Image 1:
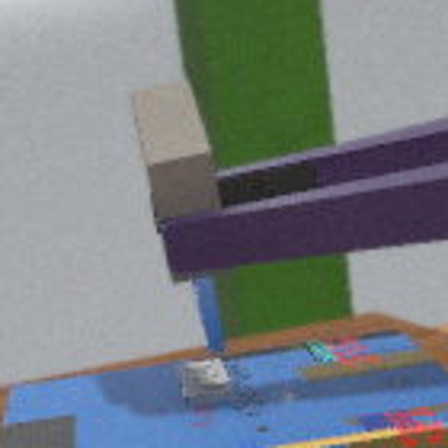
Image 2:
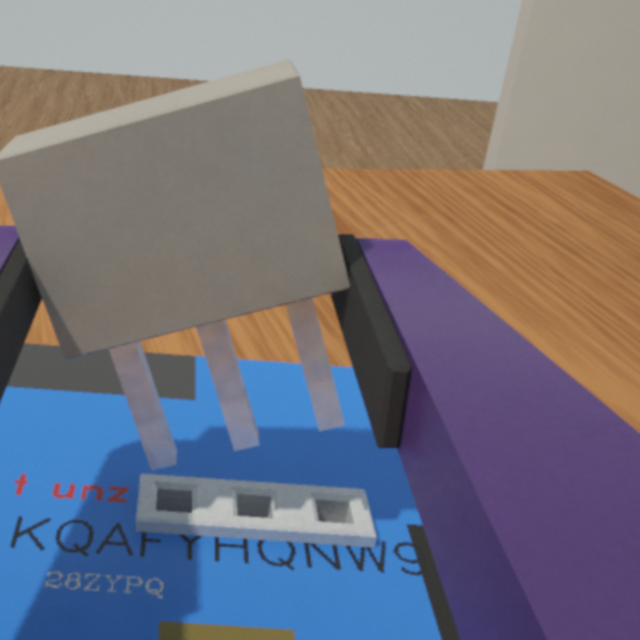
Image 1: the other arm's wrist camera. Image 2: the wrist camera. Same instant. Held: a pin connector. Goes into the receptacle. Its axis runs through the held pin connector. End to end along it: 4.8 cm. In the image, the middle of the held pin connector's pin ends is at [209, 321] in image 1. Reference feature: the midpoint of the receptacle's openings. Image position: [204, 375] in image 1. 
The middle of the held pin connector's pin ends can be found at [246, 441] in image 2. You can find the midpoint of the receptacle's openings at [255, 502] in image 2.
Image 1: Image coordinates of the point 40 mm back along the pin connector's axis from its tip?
[175, 157]
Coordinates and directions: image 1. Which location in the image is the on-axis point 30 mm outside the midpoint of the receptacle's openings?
[185, 245]
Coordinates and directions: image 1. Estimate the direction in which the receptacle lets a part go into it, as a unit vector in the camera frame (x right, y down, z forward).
[0.13, 0.93, 0.35]
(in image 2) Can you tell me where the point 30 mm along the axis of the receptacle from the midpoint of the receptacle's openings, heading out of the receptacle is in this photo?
[279, 325]
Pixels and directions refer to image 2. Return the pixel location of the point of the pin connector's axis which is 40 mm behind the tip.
[165, 172]
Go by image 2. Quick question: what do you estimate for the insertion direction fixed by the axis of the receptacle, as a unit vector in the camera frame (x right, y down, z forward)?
[-0.08, 0.90, 0.44]
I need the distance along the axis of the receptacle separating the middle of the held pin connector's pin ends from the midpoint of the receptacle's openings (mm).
13 mm
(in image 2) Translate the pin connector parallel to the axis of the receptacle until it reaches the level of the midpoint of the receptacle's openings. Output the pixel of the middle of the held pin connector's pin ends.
[237, 513]
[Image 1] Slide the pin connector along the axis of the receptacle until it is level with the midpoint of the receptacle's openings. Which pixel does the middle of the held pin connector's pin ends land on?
[217, 376]
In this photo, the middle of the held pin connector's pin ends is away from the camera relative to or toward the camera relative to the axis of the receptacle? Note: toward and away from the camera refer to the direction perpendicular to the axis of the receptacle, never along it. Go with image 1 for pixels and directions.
Toward
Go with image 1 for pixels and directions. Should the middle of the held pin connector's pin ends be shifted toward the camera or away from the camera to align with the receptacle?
Away
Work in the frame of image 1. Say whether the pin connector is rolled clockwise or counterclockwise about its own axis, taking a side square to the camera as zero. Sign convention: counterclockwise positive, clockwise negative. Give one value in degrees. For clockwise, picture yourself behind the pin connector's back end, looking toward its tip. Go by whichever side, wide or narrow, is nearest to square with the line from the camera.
2
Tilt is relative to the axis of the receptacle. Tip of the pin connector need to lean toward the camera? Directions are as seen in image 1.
Yes
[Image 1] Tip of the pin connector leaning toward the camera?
No
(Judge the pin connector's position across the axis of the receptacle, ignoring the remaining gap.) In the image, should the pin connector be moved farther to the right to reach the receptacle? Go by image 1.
No
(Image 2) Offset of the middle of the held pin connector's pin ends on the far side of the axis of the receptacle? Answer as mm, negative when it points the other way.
-3
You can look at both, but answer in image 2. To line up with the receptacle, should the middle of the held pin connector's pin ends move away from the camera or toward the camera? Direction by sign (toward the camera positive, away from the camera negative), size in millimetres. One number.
-3
